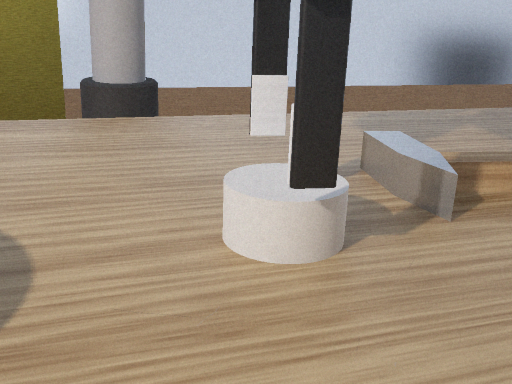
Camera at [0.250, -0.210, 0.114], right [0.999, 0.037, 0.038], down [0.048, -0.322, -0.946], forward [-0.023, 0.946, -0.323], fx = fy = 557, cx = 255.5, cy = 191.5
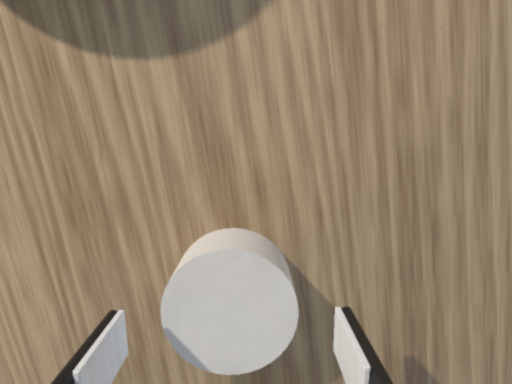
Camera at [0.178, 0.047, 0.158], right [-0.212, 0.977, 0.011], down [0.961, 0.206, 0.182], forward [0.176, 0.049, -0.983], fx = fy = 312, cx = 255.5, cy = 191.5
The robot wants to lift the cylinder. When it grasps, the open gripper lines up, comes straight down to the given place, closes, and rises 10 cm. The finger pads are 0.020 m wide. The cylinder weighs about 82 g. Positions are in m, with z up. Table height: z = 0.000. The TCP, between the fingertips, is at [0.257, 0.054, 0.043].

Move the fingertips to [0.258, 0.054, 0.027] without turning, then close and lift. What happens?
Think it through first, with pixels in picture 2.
Open fingertips: [138, 311] and [323, 308]
Their height above the table: 0.027 m
Way in: clear.
The fingers overlap it by 0.004 m from their tips.
Width at the pads: 0.061 m
Once gripped, the pads press on it head-on.
Weight: about 82 g
Center of mass: [231, 297], 0.001 m horizontally from the middle of where it's gripped
The pads can hold that.
Answer: It's held firmly, and lifts cleanly.

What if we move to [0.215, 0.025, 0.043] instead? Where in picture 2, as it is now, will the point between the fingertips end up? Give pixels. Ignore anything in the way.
[177, 217]

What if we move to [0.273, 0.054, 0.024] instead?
[226, 335]
